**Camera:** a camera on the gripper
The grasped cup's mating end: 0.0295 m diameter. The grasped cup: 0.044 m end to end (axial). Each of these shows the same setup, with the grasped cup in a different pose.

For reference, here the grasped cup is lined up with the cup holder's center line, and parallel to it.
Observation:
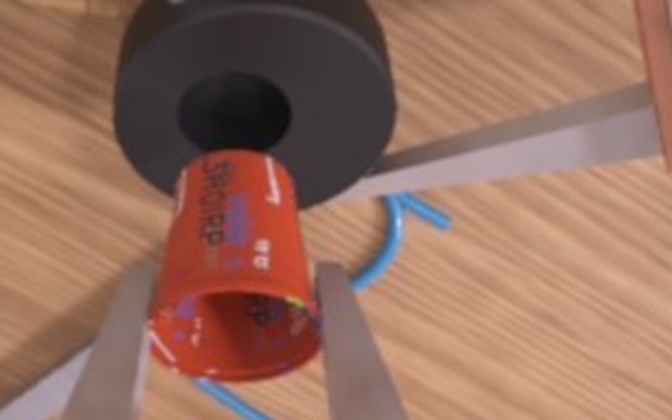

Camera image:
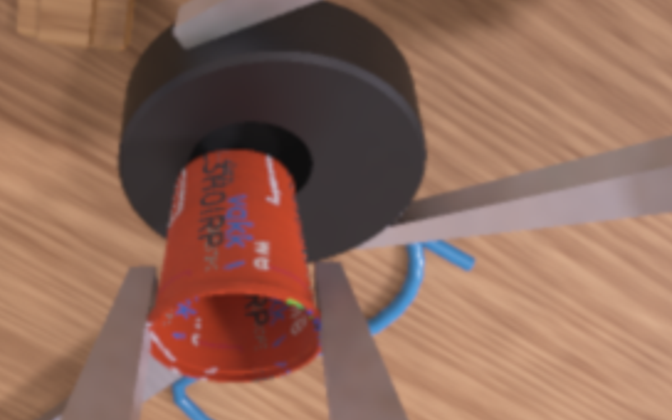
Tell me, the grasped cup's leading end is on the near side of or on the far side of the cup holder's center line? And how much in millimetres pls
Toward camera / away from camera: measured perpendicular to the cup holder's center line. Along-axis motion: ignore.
Far side, 3.8 mm
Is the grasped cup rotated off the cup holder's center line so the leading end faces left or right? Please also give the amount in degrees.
0.0°
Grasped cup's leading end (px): [234, 191]
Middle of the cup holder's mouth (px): [250, 167]

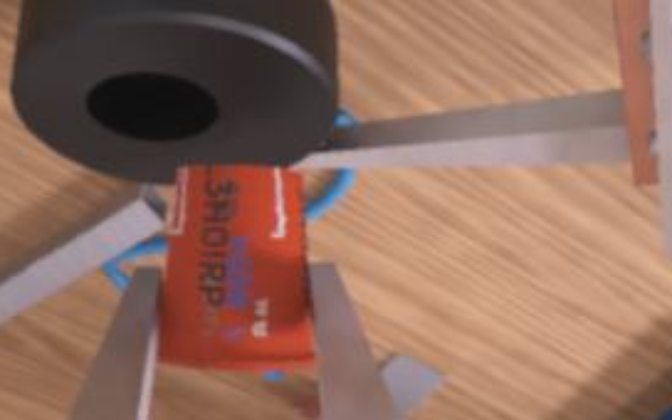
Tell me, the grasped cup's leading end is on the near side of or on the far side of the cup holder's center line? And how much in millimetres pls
Far side, 0.9 mm
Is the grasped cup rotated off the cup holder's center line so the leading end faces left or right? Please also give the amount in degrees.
Right, 0.1°
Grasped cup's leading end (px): [240, 172]
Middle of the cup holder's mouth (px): [152, 109]

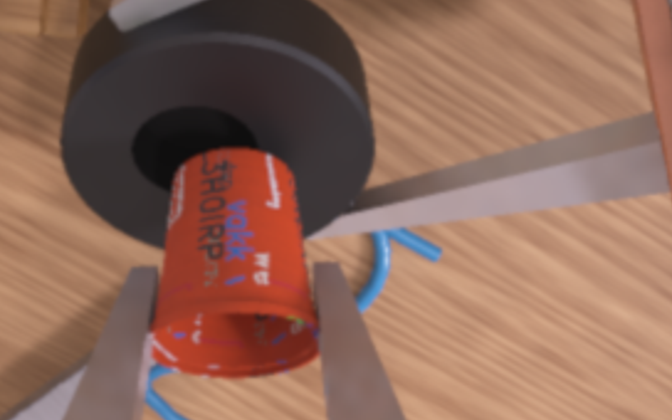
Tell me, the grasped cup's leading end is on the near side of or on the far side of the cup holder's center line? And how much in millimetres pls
Far side, 5.2 mm
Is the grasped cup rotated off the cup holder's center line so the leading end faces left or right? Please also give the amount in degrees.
Left, 0.7°
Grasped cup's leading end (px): [234, 184]
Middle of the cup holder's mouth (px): [195, 154]

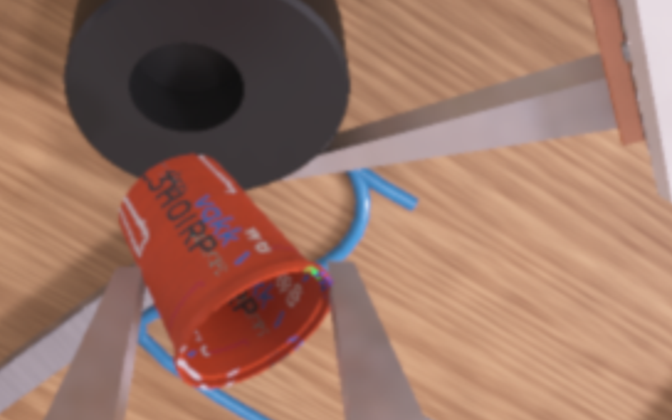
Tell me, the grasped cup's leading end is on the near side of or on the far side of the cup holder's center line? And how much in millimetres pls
Far side, 5.3 mm
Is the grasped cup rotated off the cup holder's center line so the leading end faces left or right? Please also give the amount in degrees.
Left, 28.2°
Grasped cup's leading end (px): [173, 201]
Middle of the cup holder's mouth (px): [186, 90]
